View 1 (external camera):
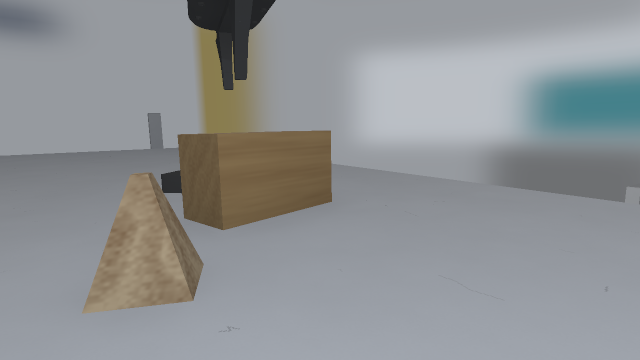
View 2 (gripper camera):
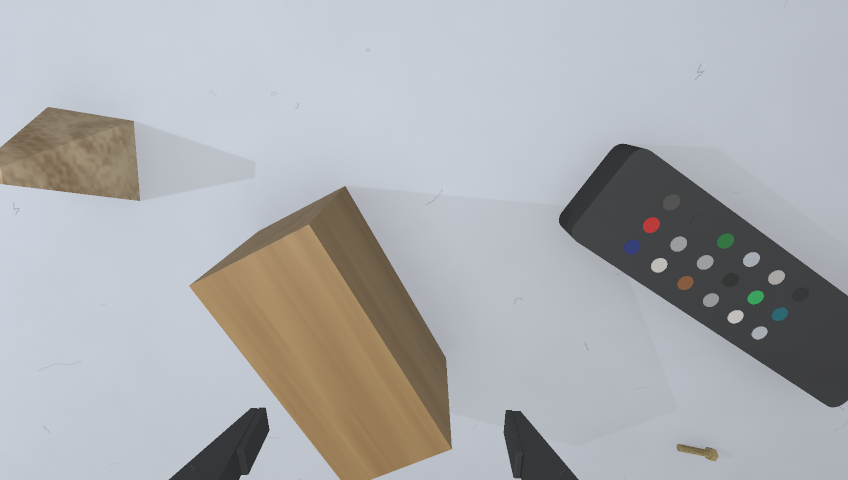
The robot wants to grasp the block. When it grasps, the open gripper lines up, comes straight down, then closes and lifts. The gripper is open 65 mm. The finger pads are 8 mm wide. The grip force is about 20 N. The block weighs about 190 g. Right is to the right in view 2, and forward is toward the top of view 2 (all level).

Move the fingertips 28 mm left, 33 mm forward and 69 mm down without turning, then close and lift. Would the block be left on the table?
Yes
